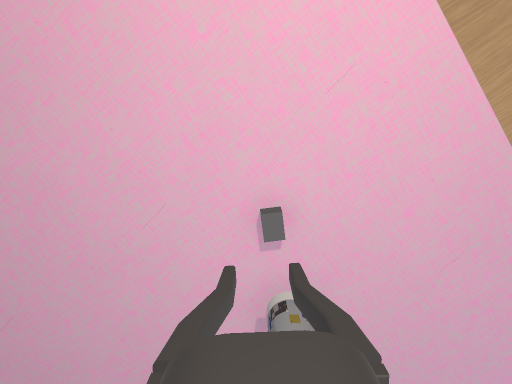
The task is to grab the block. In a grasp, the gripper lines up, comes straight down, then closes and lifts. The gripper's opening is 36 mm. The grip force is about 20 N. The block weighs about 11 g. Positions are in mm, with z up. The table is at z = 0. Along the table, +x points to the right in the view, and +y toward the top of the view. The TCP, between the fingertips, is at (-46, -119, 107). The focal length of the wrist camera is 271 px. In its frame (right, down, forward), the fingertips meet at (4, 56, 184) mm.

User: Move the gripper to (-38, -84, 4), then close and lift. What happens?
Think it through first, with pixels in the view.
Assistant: Open fingertips: (251, 192) and (286, 190)
Their height above the table: 4 mm
Way in: clear.
Between the pads: nothing. They close 10 mm to the side of it.
Answer: The fingers miss it, and close on air.
